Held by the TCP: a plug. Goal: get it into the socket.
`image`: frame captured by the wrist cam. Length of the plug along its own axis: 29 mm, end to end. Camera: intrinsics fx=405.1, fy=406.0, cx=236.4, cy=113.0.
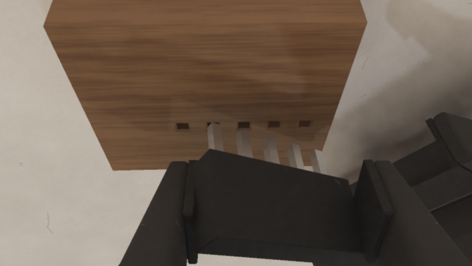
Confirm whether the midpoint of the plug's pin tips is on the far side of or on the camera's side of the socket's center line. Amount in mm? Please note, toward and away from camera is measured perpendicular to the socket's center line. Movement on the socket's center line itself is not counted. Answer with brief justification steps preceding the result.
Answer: Leading end at [268, 140], socket at [243, 126]
Gap along the axis ≈ 4.4 mm
Pushed straight in, it lands at [267, 126]
Its miss has a component of 1.6 px away from the camera
Scale that way ≈ 2.16 px/mm
Offset = 1.6 / 2.16 = 0.7 mm
Answer: 0.7 mm to the far side
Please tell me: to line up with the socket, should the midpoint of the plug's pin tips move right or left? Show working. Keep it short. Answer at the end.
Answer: Leading end at [268, 140], socket at [243, 126]
Gap along the axis ≈ 4.4 mm
Pushed straight in, it lands at [267, 126]
Its miss has a component of 23.0 px right
Scale that way ≈ 3.82 px/mm
Offset = 23.0 / 3.82 = 6.0 mm
Answer: Left
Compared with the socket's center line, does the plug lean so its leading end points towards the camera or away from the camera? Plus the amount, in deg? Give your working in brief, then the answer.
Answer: If it were straight, the plug would be seen about 58° from end-on
It's seen about 58° from end-on
Its rear end leans 58 - 58 = 0°
Answer: 0 degrees
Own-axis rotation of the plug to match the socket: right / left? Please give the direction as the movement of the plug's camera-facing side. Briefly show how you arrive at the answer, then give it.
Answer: Across its leading end, its midline runs from [209, 125] to [318, 153]
Matched to the socket, that would run from [201, 146] to [333, 134]
So it's rolled about 31° right
Answer: Left
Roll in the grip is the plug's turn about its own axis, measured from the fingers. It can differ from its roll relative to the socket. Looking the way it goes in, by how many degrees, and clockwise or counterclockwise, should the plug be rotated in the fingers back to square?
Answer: It should be rotated 31° counterclockwise back to square.
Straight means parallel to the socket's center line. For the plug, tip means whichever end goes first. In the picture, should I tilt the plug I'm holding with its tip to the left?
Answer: No
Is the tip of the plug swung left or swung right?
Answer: It's swung left.
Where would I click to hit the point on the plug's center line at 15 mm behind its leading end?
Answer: [278, 194]
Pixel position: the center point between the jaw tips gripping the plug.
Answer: [278, 184]
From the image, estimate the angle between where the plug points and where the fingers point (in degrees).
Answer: 18
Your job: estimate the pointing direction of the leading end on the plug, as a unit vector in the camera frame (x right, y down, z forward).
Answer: [-0.11, -0.80, 0.59]
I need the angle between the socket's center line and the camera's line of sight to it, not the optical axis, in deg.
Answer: 56
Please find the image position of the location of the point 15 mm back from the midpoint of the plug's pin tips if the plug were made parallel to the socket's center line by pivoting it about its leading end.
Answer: [273, 194]
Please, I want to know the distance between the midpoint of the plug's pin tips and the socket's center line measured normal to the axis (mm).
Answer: 6.1
